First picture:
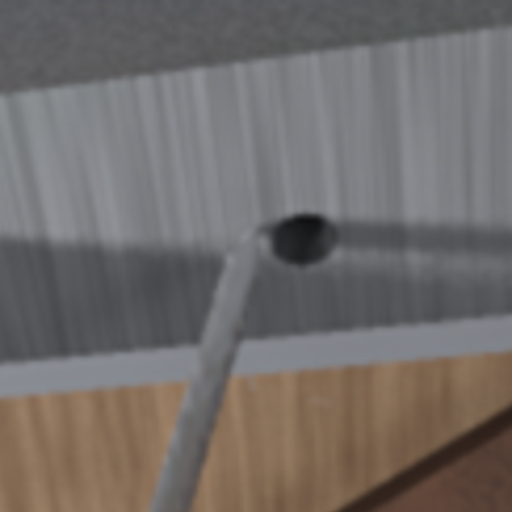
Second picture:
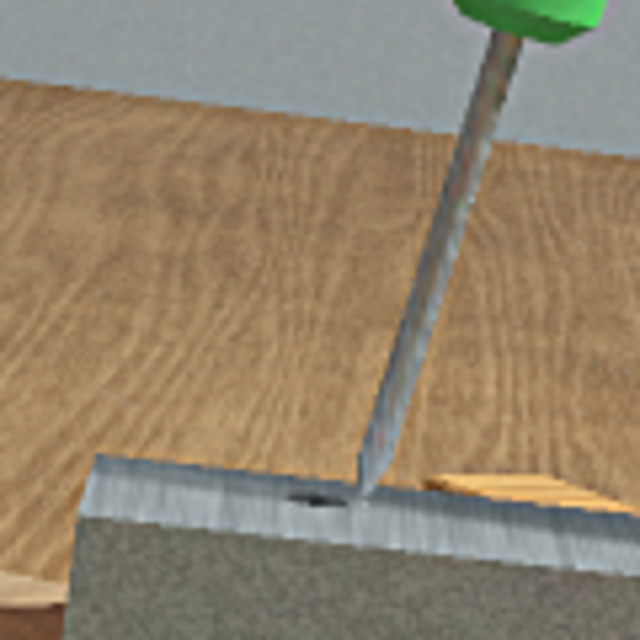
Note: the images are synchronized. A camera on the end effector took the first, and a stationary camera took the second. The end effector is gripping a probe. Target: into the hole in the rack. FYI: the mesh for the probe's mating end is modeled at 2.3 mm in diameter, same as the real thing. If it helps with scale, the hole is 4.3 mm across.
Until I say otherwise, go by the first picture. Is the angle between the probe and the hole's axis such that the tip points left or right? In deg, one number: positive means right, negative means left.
10

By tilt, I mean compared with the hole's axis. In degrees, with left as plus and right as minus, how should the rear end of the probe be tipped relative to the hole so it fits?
-10°

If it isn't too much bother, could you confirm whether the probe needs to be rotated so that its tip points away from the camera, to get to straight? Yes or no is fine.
No

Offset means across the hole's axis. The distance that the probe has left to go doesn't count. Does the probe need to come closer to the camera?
No.

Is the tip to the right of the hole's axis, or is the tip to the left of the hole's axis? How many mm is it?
3.1 mm left

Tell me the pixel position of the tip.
(253, 231)

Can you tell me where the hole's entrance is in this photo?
(304, 239)

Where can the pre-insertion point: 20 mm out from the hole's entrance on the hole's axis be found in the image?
(309, 457)

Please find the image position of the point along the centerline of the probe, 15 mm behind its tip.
(208, 382)

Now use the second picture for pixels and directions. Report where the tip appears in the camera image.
(359, 506)

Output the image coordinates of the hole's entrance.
(314, 500)

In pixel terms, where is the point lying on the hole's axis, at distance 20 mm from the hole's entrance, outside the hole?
(351, 209)

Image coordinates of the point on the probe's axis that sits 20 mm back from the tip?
(447, 227)

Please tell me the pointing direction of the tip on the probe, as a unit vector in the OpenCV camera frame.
[-0.31, 0.95, 0.09]

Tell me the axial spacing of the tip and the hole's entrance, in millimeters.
0.2

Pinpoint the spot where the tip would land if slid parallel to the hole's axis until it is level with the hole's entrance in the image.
(359, 508)

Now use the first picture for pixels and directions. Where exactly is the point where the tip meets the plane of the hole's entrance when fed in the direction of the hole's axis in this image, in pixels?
(253, 229)
